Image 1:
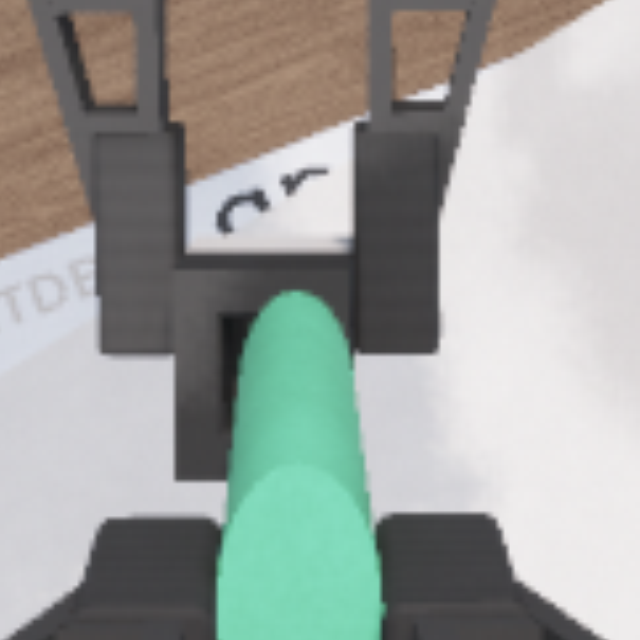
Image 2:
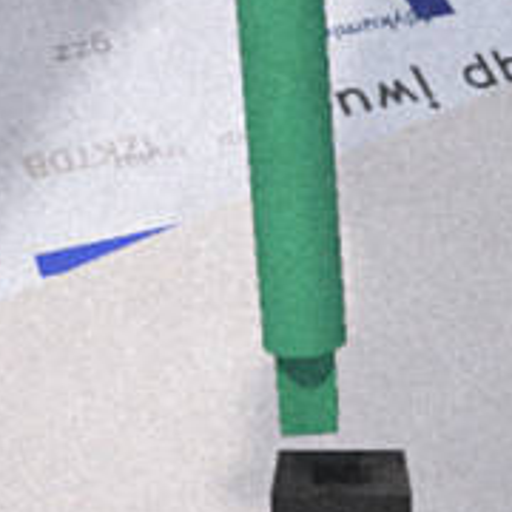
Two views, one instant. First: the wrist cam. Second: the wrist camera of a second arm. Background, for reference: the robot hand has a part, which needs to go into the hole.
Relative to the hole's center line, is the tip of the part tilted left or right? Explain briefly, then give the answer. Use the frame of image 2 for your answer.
Tip at [310, 425]
50 mm back along its center line: [282, 30]
If it were straight, that would be at [308, 29]
The difference has a component of 26.1 px left
At about 8.15 px/mm, that's 26.1 / 8.15 = 3.2 mm
Its rear end leans asin(3.2 / 50) = 4° that way, so its tip points right
Final answer: Right

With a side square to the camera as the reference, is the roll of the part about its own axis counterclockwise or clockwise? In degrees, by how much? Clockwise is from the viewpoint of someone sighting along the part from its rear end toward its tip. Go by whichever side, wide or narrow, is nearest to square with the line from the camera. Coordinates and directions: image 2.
Clockwise, 2°

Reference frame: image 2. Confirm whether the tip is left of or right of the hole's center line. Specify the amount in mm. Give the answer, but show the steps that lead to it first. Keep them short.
Tip at [310, 425], hole at [341, 470]
Gap along the axis ≈ 6.6 mm
Pushed straight in, it lands at [311, 474]
Its miss has a component of 30.2 px left
Scale that way ≈ 7.5 px/mm
Offset = 30.2 / 7.5 = 4.0 mm
Final answer: Left, 4.0 mm
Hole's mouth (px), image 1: [261, 375]
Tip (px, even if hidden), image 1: [296, 372]
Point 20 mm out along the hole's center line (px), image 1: [245, 415]
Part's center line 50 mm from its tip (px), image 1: [297, 492]
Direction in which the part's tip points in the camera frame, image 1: [-0.01, -0.14, 0.99]
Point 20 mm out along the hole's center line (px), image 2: [341, 322]
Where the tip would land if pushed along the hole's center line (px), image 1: [300, 359]

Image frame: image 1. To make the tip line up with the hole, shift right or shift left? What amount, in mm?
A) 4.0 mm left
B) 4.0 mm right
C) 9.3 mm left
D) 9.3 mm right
A

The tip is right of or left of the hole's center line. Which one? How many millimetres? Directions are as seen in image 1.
Right, 4.0 mm
